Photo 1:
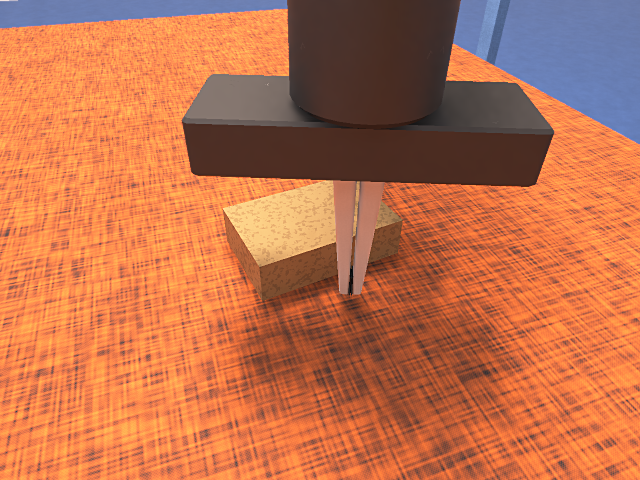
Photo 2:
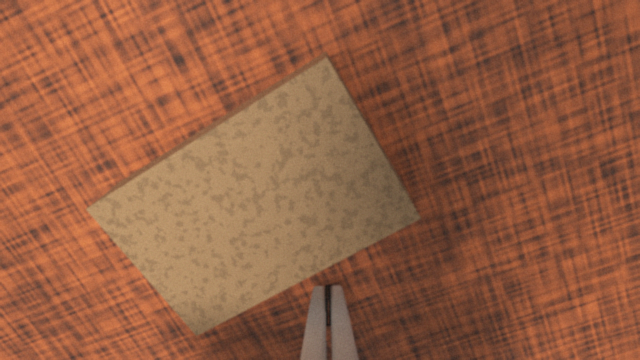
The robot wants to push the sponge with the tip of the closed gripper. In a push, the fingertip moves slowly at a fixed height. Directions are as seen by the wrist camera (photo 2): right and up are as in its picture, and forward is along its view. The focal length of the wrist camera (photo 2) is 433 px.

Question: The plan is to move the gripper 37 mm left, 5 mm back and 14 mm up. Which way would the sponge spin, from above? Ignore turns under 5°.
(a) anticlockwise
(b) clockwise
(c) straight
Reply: b

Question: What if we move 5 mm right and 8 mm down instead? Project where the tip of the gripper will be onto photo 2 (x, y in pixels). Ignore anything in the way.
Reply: (339, 313)

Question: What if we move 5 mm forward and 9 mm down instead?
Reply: (327, 312)

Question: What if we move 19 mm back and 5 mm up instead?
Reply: (328, 293)

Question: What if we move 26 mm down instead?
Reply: (327, 358)
